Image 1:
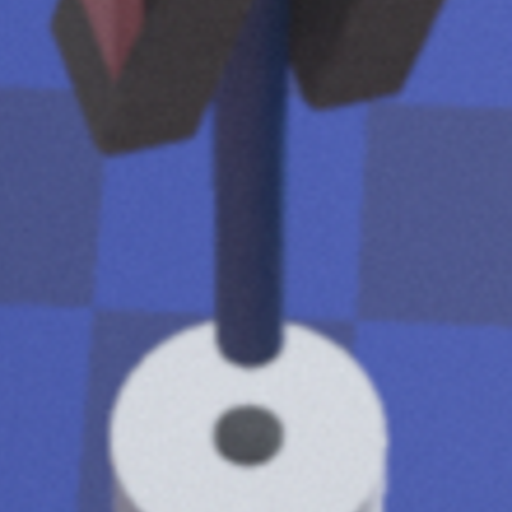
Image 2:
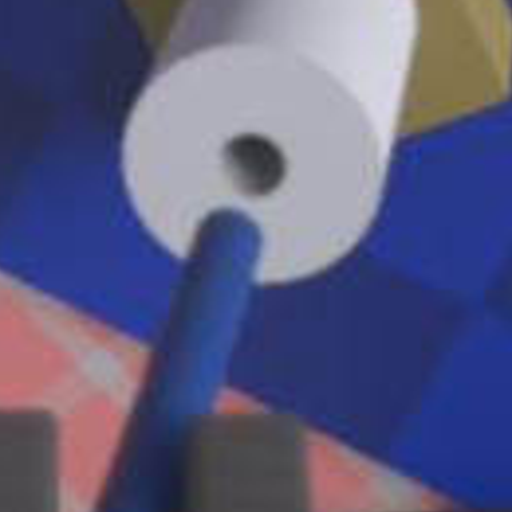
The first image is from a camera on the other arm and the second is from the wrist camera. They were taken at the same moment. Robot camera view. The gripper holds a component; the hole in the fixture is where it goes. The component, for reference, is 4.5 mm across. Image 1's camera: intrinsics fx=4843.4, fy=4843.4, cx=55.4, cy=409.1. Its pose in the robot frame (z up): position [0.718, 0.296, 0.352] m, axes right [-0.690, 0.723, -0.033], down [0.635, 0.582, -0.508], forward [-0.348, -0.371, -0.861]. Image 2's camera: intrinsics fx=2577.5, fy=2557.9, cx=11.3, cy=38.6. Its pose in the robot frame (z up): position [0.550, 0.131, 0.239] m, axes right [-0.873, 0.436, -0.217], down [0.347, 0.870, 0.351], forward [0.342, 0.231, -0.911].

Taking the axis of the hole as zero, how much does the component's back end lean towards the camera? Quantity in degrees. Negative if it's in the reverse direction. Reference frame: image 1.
0
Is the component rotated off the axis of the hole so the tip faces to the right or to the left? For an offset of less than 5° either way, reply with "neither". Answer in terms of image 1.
neither
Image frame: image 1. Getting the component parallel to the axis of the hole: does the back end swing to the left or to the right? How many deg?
0°
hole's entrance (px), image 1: (248, 435)
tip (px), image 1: (250, 339)
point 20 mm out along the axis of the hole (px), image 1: (248, 274)
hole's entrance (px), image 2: (251, 165)
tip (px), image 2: (228, 239)
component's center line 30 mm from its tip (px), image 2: (151, 468)
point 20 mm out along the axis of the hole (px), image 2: (209, 292)
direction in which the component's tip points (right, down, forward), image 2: [0.22, -0.35, 0.91]
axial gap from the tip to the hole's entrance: 12 mm
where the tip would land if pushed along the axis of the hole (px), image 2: (253, 165)
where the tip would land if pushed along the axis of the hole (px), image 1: (250, 434)
